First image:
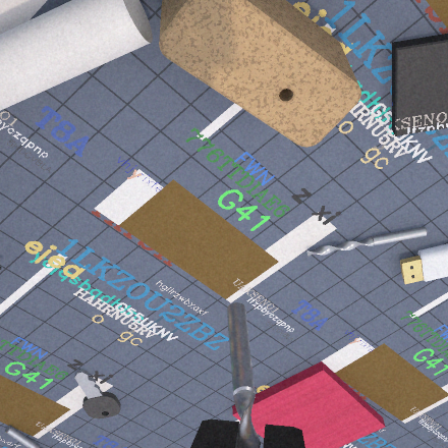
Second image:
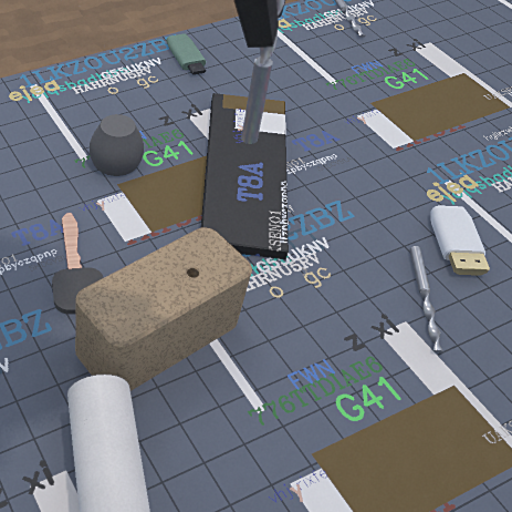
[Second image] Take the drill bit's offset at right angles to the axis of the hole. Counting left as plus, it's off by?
-8.3 mm

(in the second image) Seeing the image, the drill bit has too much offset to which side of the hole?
The right

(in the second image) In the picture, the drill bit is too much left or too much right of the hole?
Too much right

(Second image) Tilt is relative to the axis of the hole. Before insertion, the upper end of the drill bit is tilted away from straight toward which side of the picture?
Left

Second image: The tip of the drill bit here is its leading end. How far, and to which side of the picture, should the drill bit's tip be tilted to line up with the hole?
2° to the left

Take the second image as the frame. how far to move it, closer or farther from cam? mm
farther, 21.8 mm
